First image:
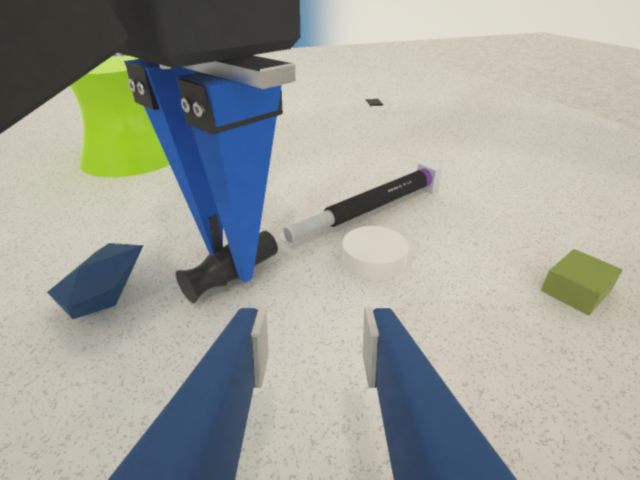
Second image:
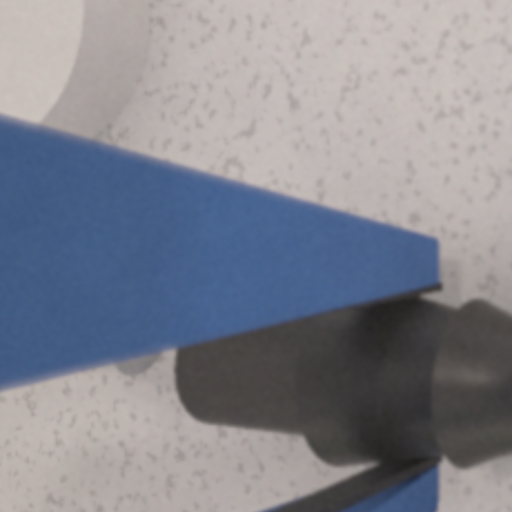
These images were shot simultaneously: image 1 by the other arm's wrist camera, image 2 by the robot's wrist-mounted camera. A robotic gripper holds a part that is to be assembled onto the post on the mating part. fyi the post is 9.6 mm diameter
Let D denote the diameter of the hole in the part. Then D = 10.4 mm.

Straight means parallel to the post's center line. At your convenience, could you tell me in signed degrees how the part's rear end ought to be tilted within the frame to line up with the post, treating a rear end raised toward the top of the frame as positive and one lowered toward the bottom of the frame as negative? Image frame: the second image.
-7°

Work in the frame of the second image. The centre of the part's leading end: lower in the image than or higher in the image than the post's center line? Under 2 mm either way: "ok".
ok

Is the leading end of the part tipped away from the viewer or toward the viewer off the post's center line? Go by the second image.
away

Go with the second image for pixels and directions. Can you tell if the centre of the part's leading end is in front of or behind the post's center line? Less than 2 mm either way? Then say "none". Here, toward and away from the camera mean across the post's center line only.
none
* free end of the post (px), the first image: (288, 235)
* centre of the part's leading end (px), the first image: (269, 242)
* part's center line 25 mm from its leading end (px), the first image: (234, 261)
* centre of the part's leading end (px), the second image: (218, 360)
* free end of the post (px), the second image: (140, 338)
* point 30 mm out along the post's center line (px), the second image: (332, 388)
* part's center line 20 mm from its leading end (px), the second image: (353, 372)
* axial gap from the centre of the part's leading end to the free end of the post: 13.0 mm
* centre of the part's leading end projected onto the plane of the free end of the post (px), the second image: (139, 339)
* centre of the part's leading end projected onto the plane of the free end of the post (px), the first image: (287, 234)
